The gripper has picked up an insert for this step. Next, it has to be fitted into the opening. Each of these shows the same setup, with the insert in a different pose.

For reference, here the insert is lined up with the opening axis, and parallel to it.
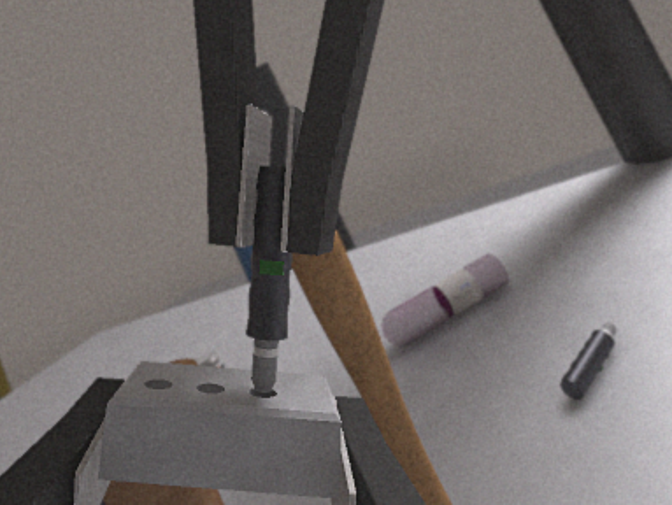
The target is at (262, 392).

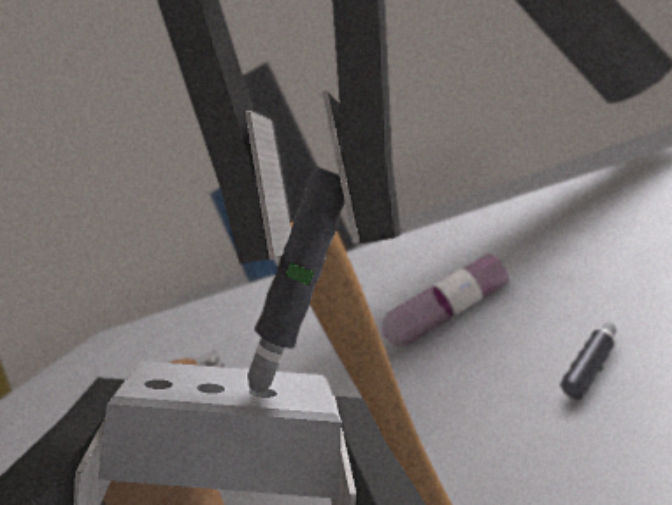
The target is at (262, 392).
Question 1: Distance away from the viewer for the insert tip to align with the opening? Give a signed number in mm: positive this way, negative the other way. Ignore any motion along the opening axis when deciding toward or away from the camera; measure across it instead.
5

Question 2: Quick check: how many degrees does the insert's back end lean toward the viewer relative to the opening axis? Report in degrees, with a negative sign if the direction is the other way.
4.3

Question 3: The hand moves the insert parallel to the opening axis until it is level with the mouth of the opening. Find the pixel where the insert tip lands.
(255, 399)

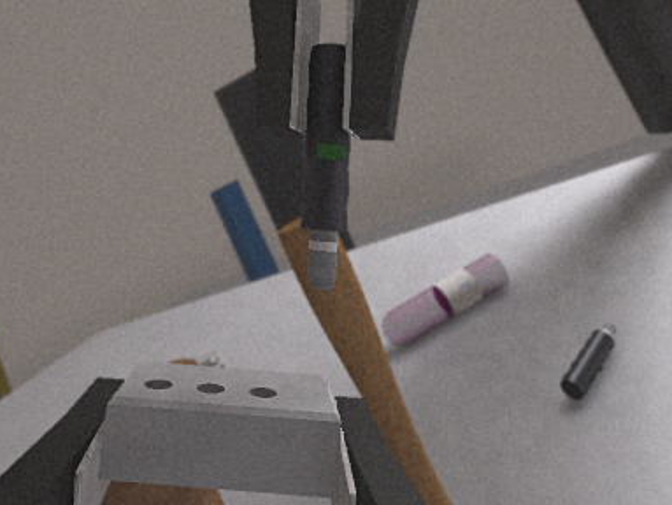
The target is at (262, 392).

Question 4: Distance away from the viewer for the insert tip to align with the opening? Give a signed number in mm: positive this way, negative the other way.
21

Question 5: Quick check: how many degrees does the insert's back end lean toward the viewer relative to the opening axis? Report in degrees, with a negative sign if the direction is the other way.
0.0

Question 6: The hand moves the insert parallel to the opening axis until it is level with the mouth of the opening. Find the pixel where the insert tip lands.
(314, 433)
